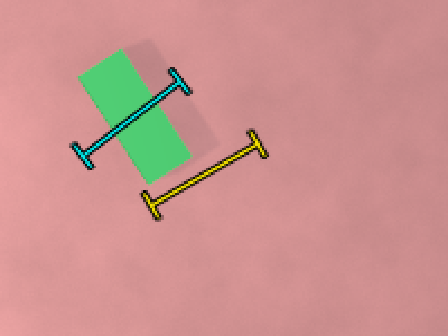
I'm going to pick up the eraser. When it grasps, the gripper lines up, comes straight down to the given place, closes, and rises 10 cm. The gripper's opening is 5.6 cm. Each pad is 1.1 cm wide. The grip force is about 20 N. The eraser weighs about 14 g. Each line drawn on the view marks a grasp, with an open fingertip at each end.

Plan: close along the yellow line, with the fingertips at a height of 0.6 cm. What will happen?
The fingers miss it, and close on air.
